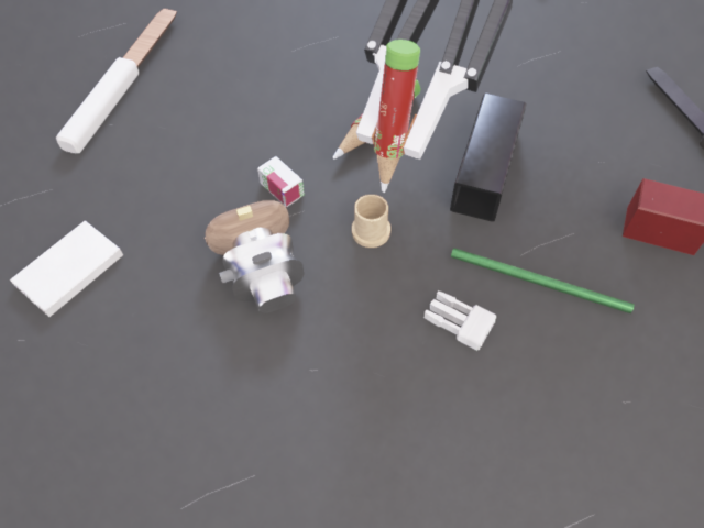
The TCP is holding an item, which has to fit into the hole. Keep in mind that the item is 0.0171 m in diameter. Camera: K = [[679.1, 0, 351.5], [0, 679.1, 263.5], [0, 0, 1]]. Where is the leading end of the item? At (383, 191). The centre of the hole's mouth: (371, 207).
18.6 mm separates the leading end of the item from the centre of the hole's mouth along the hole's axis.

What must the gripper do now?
Tilt the item's rear end 5° to the left and 14° toward the viewer, pivoting on its leading end. Shift the item 7 mm to the left and 2 mm away from the viewer. Then guide it straight in.
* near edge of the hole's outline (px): (371, 219)
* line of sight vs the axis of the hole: 37°
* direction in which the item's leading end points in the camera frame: [-0.08, 0.72, 0.68]
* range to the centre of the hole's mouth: 41.9 cm
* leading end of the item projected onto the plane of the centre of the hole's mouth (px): (382, 210)
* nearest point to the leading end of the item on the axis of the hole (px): (371, 188)
